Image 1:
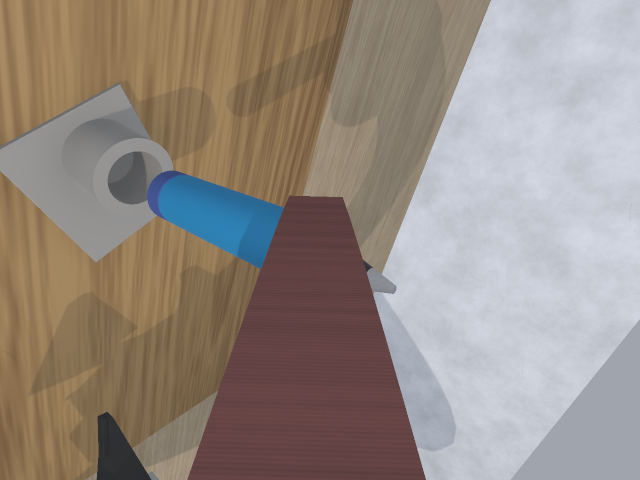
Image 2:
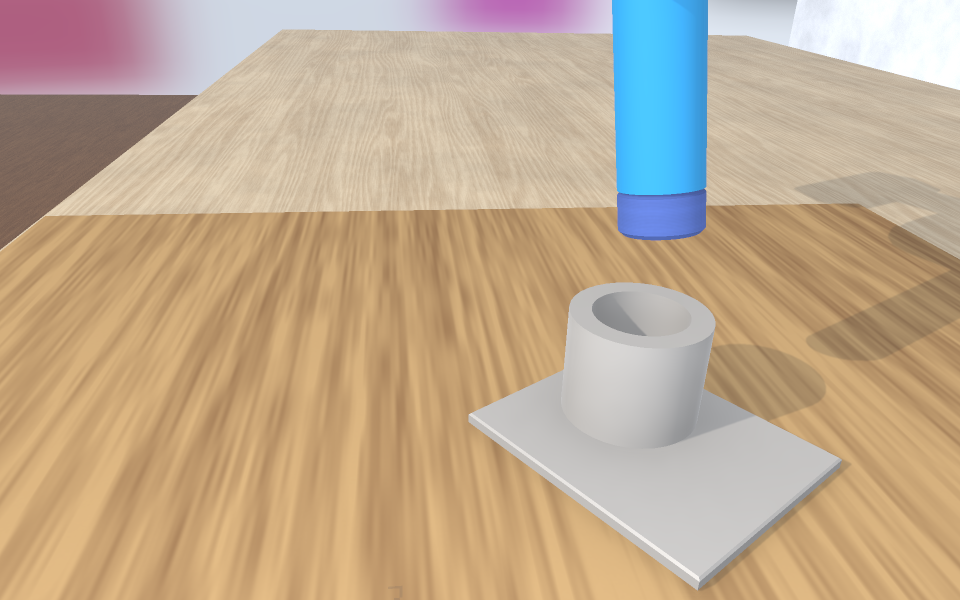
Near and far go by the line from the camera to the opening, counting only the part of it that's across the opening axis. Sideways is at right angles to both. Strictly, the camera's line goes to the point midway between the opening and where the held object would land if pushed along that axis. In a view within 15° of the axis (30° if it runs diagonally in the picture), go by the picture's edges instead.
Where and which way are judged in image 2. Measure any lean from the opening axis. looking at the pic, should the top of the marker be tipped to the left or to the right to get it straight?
right

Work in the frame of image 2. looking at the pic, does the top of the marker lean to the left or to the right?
left

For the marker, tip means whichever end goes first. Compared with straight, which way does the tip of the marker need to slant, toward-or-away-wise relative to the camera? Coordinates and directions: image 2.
Away from the camera

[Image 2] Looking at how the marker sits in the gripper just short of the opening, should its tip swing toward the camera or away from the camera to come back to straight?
Its tip should swing 8° away from the camera.

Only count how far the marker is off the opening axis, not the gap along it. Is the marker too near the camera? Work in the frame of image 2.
No

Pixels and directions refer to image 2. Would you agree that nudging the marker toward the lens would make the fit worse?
No

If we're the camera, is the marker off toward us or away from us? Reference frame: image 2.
away from us

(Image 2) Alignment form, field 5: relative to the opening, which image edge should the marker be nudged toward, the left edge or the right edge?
Left edge
